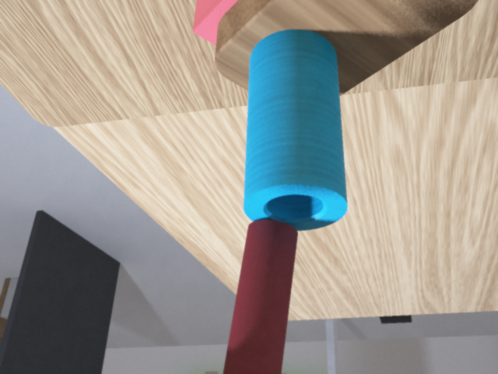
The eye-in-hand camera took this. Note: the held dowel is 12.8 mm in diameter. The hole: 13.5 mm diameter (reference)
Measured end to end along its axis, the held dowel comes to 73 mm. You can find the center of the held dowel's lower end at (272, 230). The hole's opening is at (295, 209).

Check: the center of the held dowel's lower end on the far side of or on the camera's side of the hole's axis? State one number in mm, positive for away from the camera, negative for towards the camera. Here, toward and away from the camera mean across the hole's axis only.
10

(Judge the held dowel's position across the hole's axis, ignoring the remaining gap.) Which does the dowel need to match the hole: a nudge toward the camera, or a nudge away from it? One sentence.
It needs a nudge toward the camera.

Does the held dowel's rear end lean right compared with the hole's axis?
no

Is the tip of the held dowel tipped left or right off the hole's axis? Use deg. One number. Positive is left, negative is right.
-7

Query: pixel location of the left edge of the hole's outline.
(266, 209)

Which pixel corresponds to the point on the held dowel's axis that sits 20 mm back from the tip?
(261, 308)

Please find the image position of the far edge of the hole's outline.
(294, 221)

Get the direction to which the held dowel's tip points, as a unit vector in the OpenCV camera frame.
[0.16, -0.87, 0.46]

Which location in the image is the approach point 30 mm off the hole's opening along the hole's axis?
(296, 339)

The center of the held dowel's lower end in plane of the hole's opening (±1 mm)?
yes

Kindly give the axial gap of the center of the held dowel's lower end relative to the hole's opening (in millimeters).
1

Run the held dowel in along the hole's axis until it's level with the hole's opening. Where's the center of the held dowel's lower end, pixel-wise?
(272, 227)
